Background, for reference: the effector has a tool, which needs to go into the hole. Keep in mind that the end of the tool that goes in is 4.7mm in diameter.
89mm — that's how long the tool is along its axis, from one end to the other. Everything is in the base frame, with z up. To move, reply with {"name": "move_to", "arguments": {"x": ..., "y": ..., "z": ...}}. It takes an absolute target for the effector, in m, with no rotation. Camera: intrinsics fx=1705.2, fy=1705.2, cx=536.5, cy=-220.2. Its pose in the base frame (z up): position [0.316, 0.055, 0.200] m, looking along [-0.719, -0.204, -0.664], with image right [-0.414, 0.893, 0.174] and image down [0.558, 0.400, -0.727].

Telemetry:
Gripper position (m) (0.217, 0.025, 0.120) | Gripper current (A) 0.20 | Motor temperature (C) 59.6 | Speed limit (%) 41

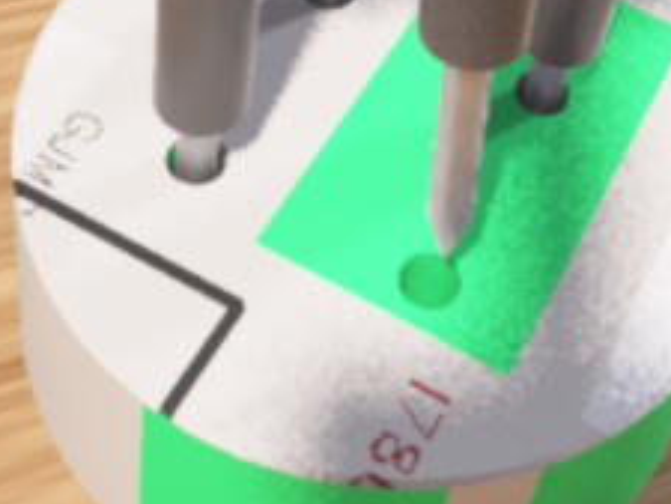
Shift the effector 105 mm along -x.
{"name": "move_to", "arguments": {"x": 0.112, "y": 0.025, "z": 0.120}}
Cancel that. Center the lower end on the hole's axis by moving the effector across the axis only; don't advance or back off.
{"name": "move_to", "arguments": {"x": 0.214, "y": 0.023, "z": 0.120}}
